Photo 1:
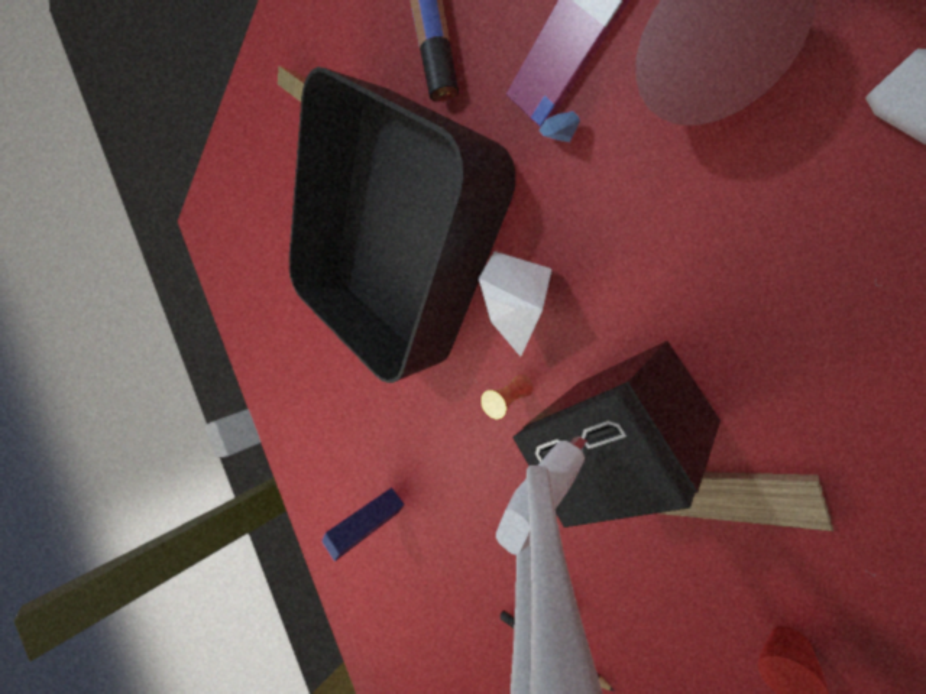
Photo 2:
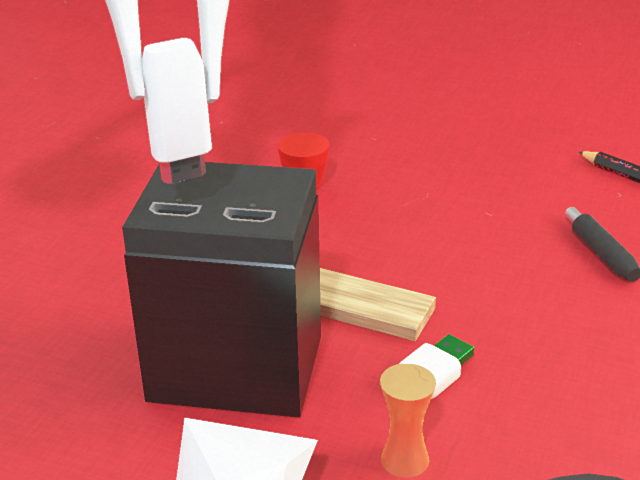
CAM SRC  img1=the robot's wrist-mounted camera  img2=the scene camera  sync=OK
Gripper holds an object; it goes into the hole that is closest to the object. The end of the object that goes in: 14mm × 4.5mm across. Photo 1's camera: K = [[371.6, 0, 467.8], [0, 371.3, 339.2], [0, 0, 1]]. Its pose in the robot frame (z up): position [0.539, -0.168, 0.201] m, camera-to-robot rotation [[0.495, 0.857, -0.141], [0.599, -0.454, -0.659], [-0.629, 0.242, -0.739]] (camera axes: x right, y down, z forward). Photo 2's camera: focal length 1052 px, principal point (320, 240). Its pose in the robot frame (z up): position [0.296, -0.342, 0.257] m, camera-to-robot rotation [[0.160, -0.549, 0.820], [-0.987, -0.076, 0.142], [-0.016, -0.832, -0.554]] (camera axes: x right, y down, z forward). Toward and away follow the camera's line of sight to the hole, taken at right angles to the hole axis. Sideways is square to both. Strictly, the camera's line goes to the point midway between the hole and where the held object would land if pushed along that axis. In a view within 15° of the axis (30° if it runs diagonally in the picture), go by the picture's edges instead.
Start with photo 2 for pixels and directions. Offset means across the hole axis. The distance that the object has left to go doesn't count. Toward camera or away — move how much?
2.5 mm away from the camera.

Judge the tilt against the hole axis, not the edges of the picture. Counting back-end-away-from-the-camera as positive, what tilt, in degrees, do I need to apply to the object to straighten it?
-2 degrees

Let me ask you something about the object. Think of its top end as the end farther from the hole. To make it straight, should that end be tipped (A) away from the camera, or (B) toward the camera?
B

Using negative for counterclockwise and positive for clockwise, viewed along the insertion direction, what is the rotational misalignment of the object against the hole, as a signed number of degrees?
-34°

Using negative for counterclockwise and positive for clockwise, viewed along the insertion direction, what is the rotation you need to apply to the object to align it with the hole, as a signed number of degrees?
+34°

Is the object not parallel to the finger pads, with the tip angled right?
Yes

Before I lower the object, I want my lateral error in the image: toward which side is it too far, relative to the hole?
The right.

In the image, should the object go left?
Yes

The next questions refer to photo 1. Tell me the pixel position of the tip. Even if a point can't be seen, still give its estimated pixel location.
(574, 451)

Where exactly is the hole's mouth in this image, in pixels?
(601, 434)

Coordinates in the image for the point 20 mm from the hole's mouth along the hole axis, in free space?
(579, 459)

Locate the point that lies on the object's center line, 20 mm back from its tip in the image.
(550, 482)

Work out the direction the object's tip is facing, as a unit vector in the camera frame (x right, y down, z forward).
[0.59, -0.26, 0.76]

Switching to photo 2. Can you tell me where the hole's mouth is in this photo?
(174, 209)

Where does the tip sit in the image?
(184, 177)

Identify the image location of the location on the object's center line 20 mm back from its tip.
(178, 120)

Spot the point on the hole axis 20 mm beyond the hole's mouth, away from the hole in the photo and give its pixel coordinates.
(168, 155)

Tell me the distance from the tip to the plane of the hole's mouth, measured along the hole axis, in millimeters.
13.0

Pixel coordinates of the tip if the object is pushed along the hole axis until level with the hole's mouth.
(188, 212)

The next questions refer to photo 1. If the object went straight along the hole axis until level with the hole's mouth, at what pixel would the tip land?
(588, 435)

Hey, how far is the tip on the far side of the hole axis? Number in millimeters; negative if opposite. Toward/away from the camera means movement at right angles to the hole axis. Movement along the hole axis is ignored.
4.2
